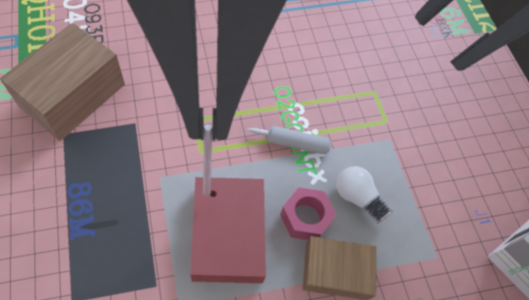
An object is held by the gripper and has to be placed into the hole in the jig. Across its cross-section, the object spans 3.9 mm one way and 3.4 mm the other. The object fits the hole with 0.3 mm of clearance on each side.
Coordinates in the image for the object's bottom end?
x=206, y=193

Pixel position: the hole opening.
x=213, y=193

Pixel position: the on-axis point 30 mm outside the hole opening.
x=213, y=169

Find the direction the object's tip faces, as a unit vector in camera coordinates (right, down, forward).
[-0.03, 0.56, 0.82]

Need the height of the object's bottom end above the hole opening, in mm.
9

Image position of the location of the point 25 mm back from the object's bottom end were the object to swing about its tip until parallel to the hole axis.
x=206, y=172

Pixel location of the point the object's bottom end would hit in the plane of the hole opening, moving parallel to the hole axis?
x=206, y=199

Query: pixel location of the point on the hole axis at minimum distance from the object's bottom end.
x=213, y=187

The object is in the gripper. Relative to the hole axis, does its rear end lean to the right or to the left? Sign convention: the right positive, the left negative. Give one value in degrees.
1

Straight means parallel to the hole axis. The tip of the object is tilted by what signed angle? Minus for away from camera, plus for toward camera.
+9°

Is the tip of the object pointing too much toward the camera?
Yes

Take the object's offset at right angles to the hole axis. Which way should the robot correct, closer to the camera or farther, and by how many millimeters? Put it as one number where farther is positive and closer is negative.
+3 mm

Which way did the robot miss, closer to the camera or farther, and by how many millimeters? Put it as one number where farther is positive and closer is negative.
-3 mm

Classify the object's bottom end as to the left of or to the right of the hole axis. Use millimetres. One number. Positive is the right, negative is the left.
-3

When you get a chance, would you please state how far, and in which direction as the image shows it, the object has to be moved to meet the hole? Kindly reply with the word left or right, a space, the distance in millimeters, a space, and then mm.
right 3 mm

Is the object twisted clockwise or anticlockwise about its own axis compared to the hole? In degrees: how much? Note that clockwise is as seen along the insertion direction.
Unclear from this view: probably between 13 degrees clockwise and 23 degrees anticlockwise. A closer look or another angle would help.

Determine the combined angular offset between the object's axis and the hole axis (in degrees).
9
